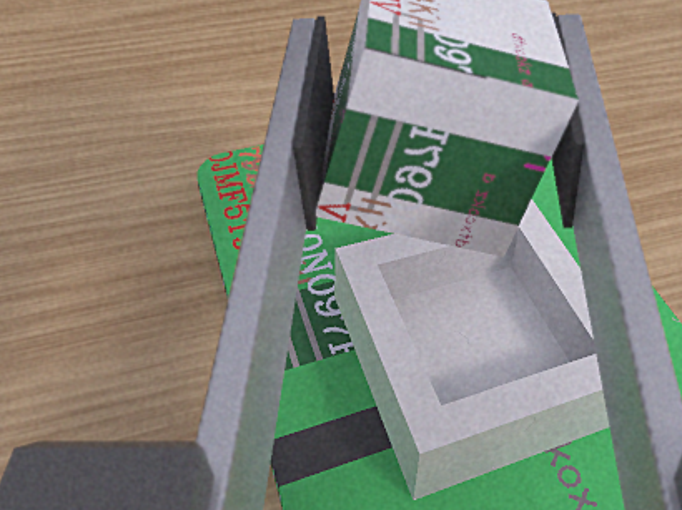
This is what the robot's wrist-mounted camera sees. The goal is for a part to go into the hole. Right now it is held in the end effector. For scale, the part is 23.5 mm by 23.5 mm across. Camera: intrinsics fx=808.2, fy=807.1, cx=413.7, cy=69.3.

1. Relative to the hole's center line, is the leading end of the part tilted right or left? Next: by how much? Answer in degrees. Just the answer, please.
11.3° left

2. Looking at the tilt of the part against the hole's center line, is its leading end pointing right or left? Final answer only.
Left

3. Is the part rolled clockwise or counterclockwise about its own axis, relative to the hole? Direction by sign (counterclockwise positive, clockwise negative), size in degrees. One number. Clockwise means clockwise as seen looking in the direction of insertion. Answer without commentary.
-22.6

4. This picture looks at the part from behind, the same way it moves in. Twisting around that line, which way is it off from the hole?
Clockwise.
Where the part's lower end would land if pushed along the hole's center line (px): [396, 330]

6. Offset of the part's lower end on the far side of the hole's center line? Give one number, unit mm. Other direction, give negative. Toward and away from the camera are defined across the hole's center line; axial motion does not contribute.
-7.3

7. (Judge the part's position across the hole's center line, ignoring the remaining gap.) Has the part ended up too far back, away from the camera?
No

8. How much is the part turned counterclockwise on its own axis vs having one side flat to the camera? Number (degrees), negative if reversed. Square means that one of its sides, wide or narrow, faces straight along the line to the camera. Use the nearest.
12.5
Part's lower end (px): [410, 174]
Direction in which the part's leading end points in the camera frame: [-0.28, 0.82, 0.50]

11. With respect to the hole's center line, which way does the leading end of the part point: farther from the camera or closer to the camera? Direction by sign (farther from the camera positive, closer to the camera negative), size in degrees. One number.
-6.4

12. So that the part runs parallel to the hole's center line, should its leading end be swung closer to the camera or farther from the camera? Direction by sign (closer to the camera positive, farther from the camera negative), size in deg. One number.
-6.4
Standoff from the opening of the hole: 33.2 mm
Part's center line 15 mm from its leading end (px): [445, 82]
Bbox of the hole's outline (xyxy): [377, 227, 601, 405]
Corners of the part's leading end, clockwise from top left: [331, 104], [488, 141], [503, 257], [314, 216]
